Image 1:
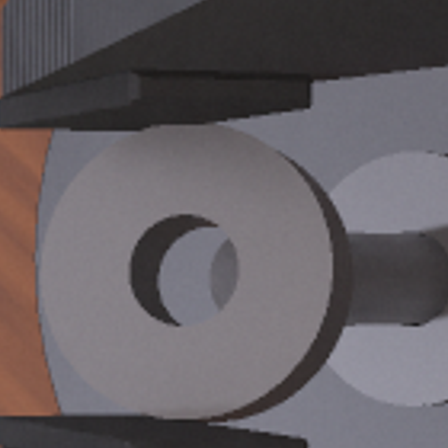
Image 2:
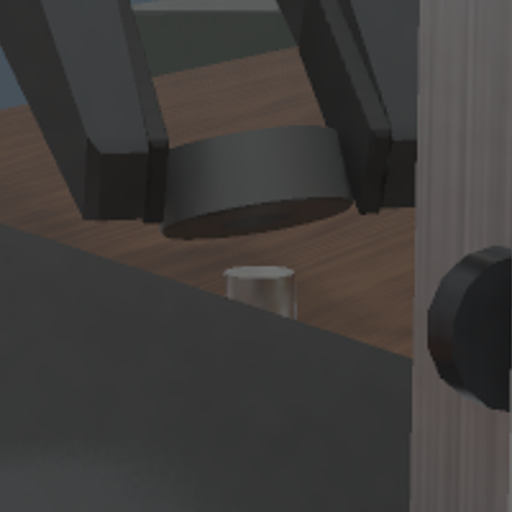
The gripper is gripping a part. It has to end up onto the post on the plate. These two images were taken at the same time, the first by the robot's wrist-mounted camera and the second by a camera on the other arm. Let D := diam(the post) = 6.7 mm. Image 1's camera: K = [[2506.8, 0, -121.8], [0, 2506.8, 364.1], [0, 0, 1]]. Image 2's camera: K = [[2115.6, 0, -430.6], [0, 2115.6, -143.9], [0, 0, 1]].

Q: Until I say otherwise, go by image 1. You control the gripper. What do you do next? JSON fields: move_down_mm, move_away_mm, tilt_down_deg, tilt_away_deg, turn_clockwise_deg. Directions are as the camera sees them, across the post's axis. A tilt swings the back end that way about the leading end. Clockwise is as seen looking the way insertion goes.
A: {"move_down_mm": -0.1, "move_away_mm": 0.0, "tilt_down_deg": 5, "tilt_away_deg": 19, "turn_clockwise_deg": 0}
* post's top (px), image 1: (251, 278)
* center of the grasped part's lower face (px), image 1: (210, 280)
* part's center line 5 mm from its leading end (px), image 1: (192, 273)
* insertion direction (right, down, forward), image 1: [0.64, -0.03, 0.77]
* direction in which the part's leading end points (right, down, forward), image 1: [0.36, 0.05, 0.93]
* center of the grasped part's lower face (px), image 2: (256, 221)
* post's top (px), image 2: (259, 272)
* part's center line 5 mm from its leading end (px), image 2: (245, 172)
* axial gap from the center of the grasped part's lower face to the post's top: 5.1 mm
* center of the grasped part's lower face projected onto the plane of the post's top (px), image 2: (259, 272)
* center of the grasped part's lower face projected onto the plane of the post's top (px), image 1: (251, 280)
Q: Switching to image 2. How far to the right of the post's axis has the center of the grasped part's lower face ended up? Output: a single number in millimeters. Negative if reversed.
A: 0.1
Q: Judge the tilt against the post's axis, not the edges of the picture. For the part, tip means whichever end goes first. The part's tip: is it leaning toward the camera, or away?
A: toward
